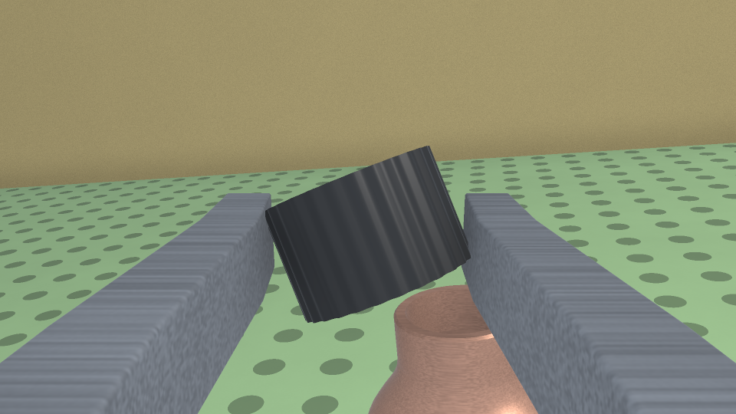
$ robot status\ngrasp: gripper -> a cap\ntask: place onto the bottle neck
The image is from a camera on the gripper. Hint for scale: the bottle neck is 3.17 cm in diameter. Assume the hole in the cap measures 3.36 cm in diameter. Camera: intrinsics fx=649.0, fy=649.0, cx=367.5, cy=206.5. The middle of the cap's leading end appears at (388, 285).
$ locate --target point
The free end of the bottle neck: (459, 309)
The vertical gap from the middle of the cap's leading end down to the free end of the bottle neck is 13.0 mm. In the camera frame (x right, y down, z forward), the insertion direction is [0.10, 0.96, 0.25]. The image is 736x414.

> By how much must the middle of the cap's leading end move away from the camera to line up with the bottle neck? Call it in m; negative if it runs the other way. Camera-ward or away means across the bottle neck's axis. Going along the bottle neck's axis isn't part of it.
0.0145
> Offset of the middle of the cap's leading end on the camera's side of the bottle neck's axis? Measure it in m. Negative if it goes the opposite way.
0.0145
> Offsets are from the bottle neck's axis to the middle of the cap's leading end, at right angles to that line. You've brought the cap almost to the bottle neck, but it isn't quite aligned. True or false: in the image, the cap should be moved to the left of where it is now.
False
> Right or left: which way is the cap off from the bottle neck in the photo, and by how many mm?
Left, 15.5 mm
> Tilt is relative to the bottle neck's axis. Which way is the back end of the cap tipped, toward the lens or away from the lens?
Away from the lens
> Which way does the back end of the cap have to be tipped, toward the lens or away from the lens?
Toward the lens
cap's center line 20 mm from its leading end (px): (354, 199)
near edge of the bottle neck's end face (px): (465, 337)
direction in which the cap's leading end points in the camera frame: [0.37, 0.93, 0.01]
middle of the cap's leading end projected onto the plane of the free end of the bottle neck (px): (393, 340)
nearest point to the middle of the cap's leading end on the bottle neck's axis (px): (456, 258)
